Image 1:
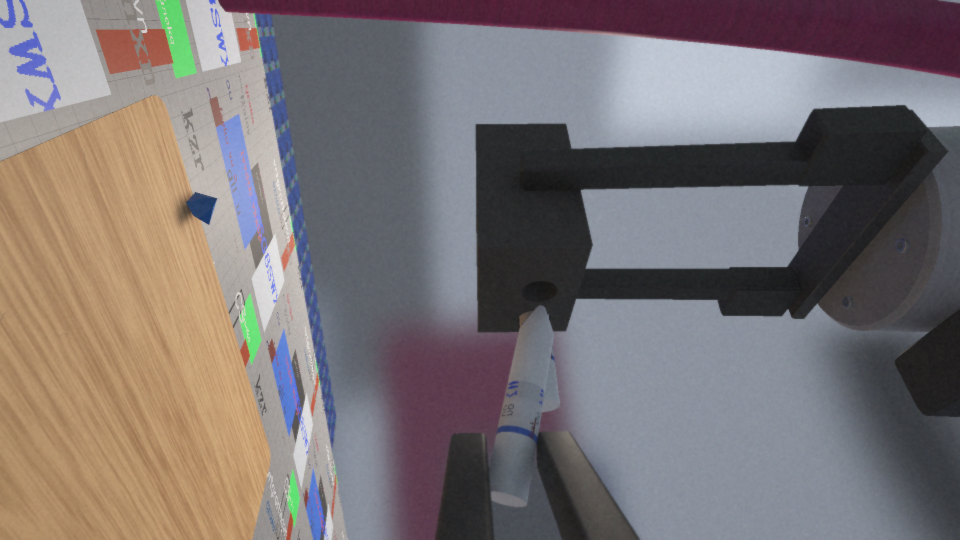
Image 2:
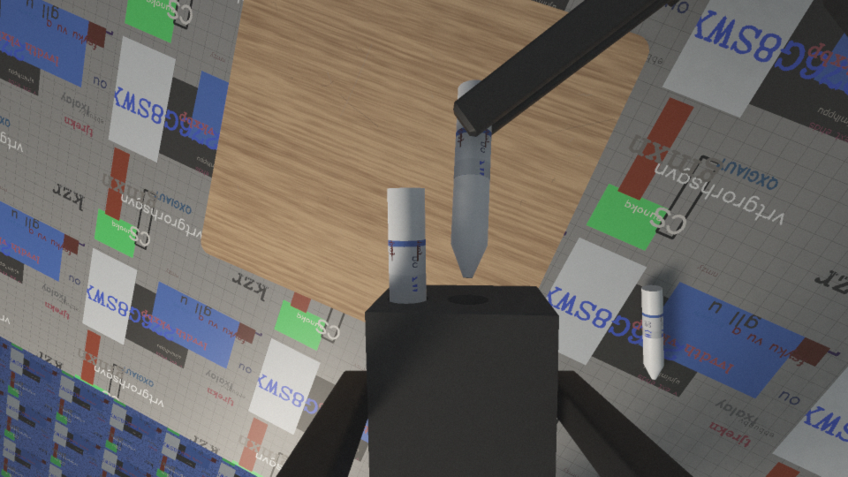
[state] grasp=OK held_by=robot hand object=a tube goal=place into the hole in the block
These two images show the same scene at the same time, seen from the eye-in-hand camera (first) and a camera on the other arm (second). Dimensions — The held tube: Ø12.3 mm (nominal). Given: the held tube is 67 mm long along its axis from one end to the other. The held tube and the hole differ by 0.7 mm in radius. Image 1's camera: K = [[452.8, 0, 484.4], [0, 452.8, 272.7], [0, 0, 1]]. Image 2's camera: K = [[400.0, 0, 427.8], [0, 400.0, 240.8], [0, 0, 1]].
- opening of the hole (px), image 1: (539, 291)
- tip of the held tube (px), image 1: (541, 308)
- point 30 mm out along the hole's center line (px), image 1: (547, 364)
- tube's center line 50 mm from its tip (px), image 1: (516, 440)
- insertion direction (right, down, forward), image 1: [-0.02, -0.80, 0.61]
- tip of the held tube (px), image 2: (467, 277)
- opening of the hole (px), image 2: (468, 299)
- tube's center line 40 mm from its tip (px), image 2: (472, 161)
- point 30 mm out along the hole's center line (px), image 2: (467, 208)
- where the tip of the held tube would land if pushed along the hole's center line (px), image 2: (467, 299)
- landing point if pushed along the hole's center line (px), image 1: (539, 292)
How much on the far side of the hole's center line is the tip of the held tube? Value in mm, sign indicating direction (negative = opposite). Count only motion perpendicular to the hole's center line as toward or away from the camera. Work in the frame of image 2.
0.0
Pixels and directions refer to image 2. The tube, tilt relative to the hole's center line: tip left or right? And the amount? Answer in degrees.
left, 2°
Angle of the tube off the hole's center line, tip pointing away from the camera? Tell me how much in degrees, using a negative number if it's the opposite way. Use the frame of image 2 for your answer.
-15
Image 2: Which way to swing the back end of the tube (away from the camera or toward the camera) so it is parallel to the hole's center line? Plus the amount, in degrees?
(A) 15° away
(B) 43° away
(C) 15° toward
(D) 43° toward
C
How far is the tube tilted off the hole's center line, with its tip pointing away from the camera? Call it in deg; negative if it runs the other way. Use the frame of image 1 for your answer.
5
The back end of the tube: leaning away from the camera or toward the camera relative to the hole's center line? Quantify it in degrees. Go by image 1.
toward, 5°
